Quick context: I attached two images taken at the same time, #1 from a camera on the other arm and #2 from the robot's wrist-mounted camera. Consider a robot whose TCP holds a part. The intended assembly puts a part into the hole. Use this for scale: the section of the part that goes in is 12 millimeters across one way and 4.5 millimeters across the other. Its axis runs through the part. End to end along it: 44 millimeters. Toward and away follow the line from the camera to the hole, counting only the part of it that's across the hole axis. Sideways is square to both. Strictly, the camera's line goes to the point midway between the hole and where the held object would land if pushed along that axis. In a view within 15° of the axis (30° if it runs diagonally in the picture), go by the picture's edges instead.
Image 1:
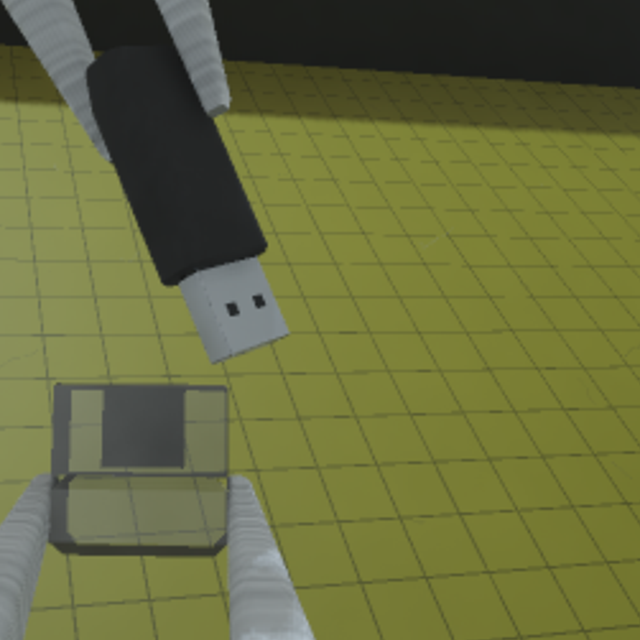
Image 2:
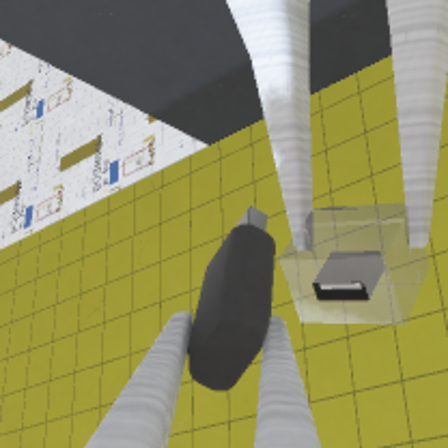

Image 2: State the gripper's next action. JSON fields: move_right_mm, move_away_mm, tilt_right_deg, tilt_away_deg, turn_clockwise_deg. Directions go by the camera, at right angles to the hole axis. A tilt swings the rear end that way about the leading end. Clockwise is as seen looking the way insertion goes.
{"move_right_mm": 24.1, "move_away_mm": 2.5, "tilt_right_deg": -15, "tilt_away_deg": 17, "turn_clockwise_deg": 41}

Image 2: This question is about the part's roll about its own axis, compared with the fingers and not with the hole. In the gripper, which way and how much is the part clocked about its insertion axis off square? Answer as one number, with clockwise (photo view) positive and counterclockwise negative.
30°

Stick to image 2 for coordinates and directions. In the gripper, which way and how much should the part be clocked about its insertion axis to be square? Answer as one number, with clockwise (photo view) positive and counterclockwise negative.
-30°
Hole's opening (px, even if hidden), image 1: (144, 387)
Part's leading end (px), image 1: (251, 350)
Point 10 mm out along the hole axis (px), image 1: (146, 322)
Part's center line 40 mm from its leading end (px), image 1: (141, 86)
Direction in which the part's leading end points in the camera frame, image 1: [0.38, 0.91, -0.17]
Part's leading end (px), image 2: (244, 231)
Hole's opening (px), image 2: (340, 291)
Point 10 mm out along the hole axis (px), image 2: (324, 320)
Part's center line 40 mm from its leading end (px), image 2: (227, 341)
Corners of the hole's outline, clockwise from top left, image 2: (311, 282), (363, 282), (369, 301), (317, 300)
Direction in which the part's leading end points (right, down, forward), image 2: [0.05, -0.34, 0.94]
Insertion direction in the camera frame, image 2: [0.41, -0.43, 0.80]
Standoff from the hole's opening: 4.0 mm
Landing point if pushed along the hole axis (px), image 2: (252, 221)
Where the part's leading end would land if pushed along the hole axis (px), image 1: (251, 380)
